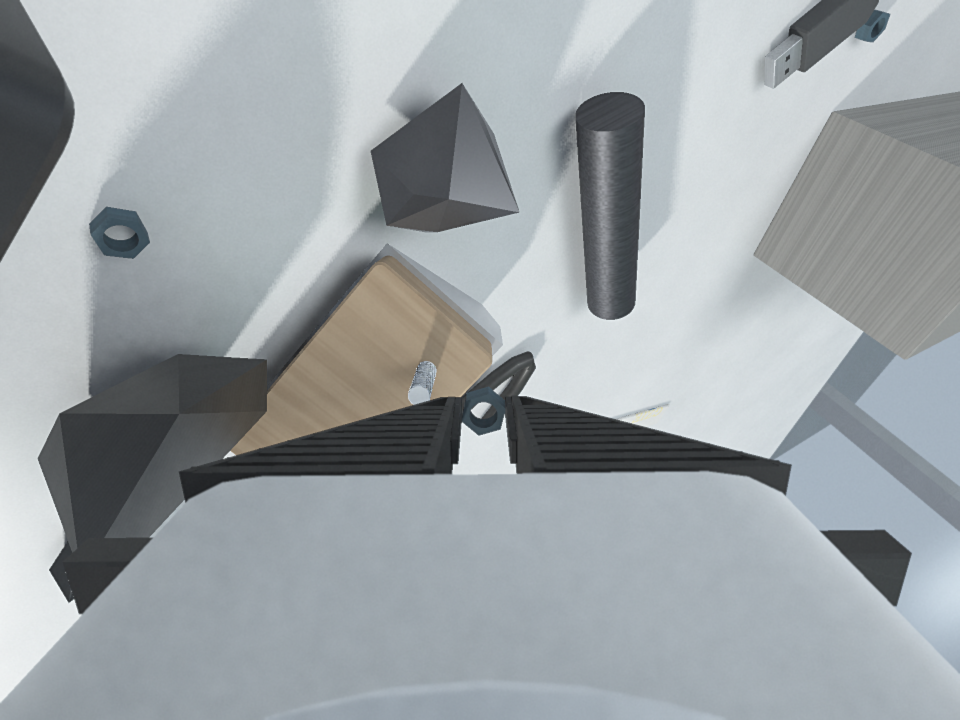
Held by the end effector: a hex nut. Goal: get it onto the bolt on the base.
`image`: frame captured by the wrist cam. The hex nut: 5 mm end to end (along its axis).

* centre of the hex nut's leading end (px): (483, 406)
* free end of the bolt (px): (419, 396)
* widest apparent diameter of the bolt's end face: 22 px
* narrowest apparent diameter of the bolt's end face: 20 px
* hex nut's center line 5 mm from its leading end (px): (483, 415)
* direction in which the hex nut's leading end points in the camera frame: [0.01, -0.33, 0.94]
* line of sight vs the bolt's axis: 23.0°

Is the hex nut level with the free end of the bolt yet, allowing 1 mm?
no
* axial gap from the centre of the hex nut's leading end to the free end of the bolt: 7.5 mm
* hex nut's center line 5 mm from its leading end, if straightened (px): (483, 414)
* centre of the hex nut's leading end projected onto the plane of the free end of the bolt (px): (483, 395)

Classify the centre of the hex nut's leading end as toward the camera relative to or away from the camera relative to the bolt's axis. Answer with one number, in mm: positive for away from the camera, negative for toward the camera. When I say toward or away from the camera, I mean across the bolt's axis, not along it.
-2.8
